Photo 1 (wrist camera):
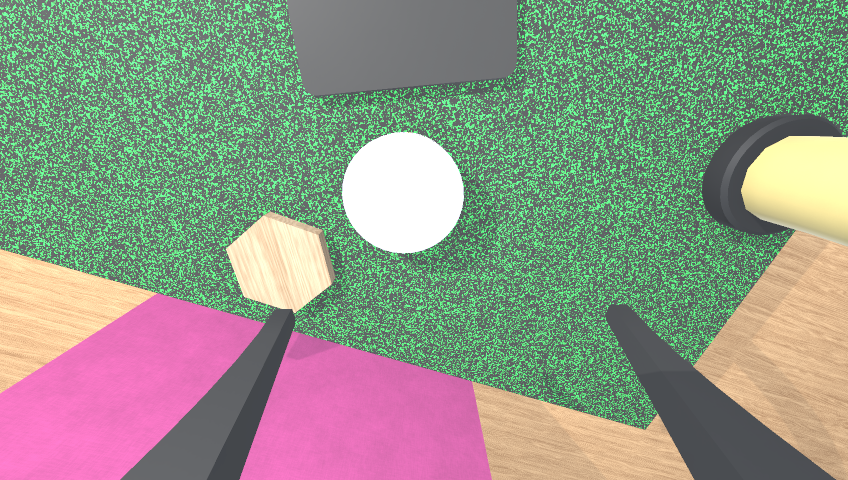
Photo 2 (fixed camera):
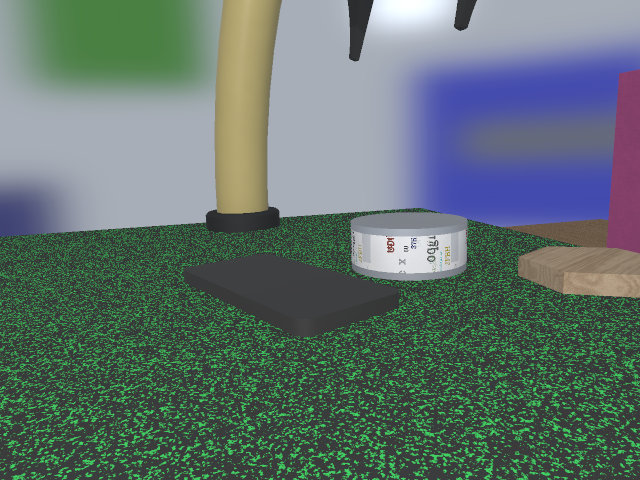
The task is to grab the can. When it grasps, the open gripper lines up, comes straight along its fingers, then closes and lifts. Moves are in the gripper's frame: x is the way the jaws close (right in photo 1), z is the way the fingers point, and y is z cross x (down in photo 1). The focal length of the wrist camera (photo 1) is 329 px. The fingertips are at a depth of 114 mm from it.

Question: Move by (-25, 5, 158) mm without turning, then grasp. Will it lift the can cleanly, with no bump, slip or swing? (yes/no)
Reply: yes

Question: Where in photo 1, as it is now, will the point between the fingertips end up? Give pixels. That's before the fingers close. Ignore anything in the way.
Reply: (400, 160)

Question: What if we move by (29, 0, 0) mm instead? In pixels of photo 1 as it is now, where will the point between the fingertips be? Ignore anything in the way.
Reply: (533, 311)

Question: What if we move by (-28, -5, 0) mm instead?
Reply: (368, 302)

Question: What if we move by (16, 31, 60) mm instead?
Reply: (469, 270)

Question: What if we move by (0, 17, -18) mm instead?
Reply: (453, 387)
